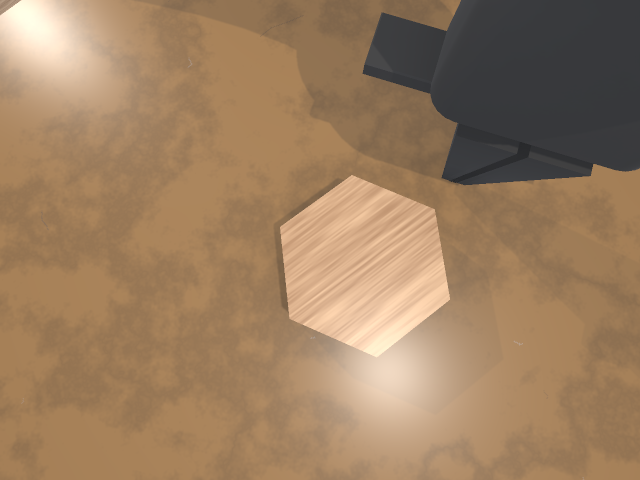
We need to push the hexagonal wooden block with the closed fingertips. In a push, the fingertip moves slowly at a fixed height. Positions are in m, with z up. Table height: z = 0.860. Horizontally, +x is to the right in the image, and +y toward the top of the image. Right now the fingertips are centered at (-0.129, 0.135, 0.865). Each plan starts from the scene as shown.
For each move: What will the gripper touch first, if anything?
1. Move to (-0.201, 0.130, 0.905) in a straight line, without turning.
Nothing
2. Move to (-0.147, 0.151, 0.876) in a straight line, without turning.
Nothing
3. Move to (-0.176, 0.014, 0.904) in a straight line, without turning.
The hexagonal wooden block
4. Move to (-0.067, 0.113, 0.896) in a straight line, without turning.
Nothing
